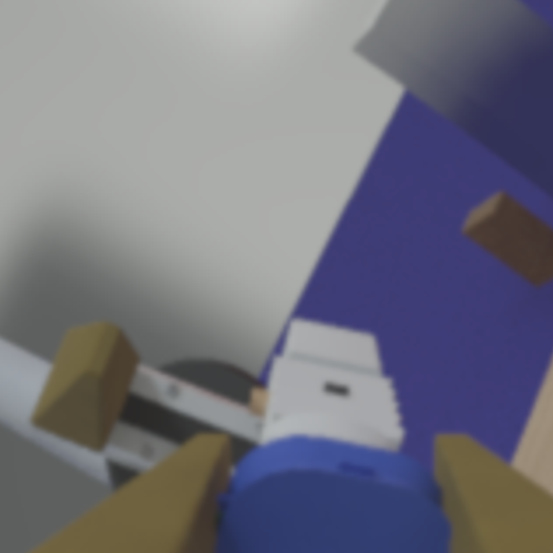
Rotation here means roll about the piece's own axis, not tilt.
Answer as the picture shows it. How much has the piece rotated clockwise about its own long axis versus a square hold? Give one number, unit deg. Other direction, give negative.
+13
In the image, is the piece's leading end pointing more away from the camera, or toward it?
Away
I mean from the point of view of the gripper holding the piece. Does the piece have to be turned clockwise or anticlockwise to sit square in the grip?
Anticlockwise
